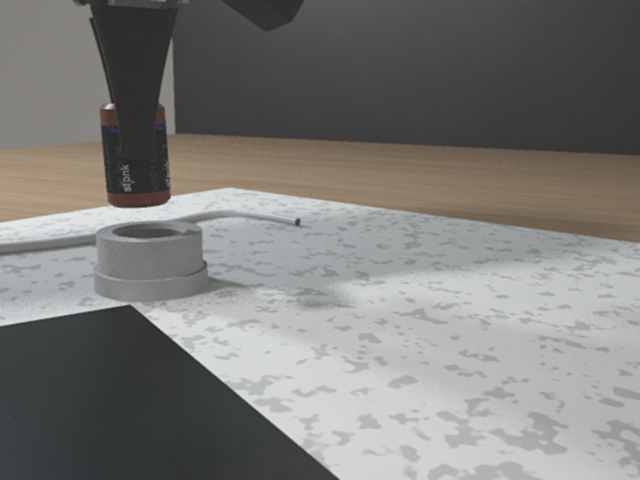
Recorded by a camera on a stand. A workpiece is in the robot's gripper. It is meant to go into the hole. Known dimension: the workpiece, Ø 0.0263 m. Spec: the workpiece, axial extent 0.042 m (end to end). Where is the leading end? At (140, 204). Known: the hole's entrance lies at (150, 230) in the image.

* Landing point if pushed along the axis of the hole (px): (141, 230)
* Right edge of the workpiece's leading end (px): (166, 202)

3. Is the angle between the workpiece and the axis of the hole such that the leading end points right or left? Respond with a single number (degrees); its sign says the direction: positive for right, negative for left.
2

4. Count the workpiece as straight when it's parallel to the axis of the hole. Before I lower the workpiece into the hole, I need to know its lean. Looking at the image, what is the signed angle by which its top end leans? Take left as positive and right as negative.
2°
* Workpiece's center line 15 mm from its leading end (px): (137, 169)
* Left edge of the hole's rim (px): (116, 231)

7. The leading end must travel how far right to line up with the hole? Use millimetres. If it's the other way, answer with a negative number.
3.8

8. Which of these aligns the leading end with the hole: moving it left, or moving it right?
Right
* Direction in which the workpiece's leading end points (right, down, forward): [0.02, 0.98, 0.22]
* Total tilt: 2°
